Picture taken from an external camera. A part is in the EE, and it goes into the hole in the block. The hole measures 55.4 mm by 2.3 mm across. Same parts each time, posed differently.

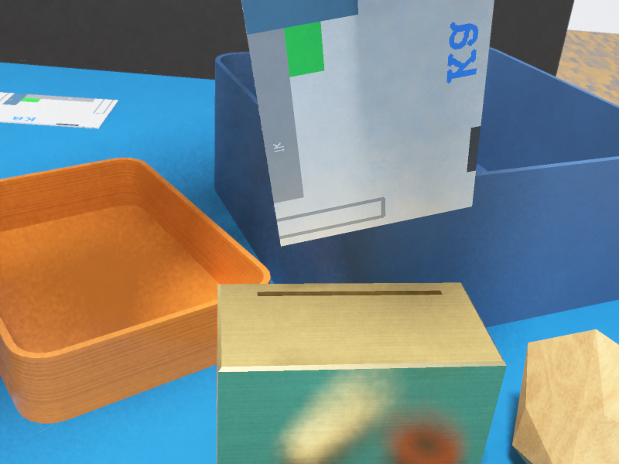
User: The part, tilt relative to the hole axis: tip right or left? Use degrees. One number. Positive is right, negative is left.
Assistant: 6
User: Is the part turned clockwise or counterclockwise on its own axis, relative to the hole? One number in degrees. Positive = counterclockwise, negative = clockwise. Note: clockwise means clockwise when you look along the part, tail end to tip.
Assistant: 5
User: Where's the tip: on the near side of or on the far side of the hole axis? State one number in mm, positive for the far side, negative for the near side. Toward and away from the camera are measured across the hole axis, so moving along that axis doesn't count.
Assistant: -3
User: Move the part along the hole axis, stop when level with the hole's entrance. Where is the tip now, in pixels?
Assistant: (367, 301)
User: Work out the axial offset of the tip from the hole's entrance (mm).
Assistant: 25 mm

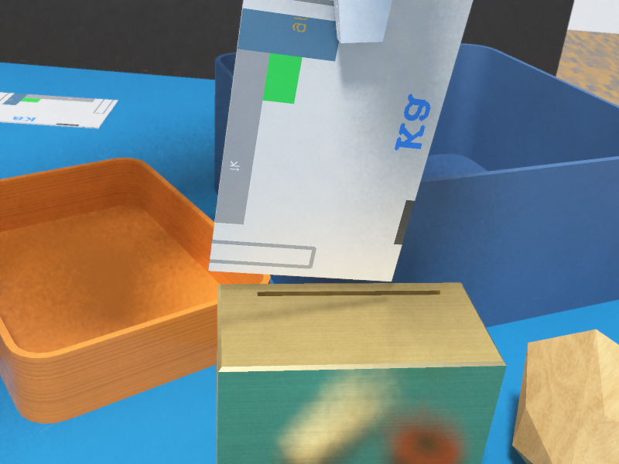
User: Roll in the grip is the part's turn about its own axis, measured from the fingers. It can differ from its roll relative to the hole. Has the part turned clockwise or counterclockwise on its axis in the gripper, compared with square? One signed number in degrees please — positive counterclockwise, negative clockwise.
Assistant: 1
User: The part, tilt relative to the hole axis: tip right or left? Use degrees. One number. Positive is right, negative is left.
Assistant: -6
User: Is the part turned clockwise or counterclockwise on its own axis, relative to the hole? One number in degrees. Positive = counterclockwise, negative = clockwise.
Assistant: 3
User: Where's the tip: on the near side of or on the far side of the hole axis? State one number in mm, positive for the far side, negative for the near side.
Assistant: -3
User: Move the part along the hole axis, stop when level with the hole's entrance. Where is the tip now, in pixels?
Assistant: (300, 293)
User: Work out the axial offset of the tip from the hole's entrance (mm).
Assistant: 6 mm

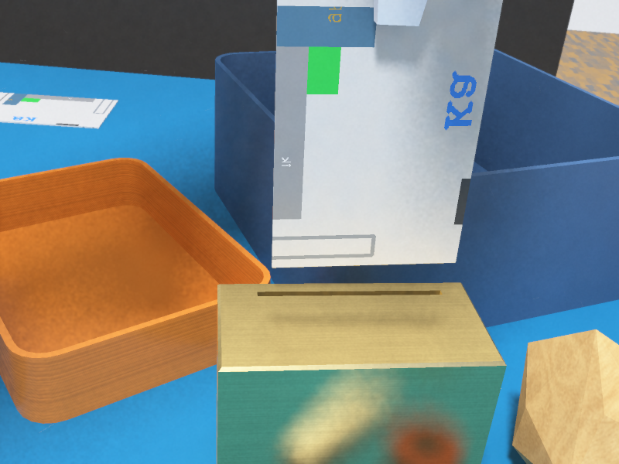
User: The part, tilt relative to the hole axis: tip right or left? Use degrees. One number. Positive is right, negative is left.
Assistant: 1
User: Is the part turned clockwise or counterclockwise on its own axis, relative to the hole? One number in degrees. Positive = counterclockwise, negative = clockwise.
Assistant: 0
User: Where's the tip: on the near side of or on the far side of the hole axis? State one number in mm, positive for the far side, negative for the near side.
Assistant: 1
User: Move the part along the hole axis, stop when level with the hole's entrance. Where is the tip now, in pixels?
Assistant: (361, 292)
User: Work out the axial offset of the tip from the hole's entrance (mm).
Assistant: 10 mm
